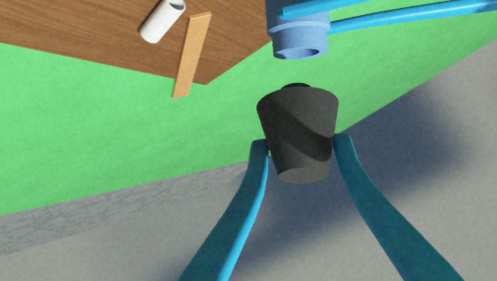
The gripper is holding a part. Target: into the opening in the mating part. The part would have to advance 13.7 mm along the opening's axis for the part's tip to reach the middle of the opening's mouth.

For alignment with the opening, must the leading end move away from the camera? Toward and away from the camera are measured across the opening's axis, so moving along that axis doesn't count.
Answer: yes
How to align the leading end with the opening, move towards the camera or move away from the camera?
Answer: away
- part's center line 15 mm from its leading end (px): (299, 132)
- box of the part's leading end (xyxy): [279, 82, 312, 98]
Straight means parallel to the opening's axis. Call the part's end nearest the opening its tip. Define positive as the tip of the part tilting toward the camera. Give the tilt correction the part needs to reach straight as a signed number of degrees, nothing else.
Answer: 21
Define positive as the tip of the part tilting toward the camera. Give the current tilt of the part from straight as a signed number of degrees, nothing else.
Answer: -21
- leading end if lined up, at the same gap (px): (304, 92)
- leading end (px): (296, 90)
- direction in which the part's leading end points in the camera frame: [-0.03, -0.85, 0.53]
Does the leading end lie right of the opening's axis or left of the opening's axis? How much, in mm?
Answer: 2.7 mm left
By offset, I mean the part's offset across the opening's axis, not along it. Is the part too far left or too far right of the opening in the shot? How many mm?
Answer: Left, 2.7 mm
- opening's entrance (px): (300, 53)
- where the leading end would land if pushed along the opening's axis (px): (292, 50)
